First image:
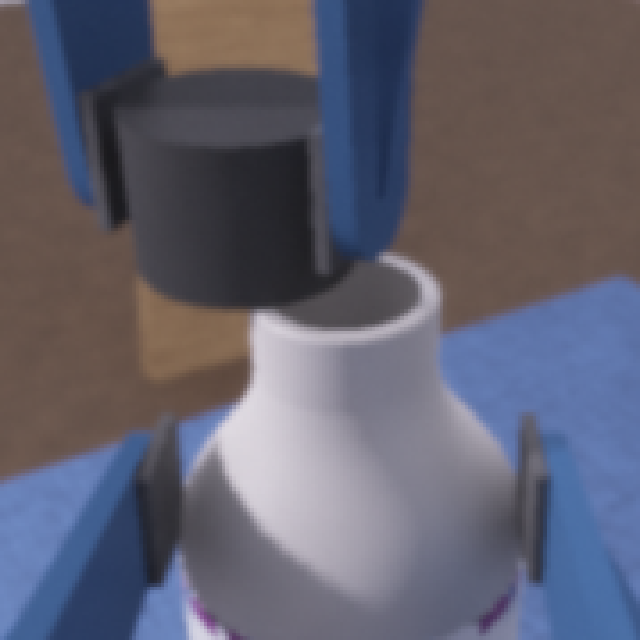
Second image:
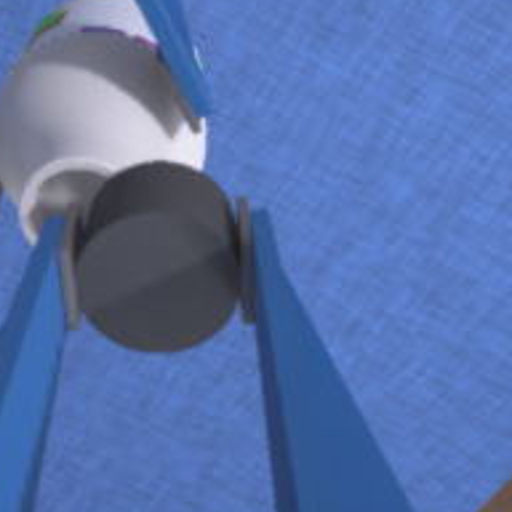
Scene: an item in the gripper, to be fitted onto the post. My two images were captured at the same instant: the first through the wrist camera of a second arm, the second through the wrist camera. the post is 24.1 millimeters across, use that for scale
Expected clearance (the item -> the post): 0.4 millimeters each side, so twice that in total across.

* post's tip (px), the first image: (344, 291)
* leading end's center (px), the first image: (248, 259)
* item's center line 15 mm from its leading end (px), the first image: (239, 151)
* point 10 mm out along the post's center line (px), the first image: (342, 219)
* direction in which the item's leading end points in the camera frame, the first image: [-0.02, 0.83, 0.55]
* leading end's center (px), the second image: (161, 227)
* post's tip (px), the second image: (80, 215)
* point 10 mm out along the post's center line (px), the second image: (74, 240)
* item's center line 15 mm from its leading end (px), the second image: (159, 267)
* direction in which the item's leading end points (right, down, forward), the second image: [-0.03, -0.45, 0.89]
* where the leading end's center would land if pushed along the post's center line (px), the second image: (161, 226)
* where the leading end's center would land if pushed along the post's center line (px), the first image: (248, 260)
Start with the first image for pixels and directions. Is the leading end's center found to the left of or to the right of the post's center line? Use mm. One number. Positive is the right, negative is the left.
-12.1
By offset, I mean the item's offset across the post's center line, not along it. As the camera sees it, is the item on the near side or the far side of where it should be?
the far side
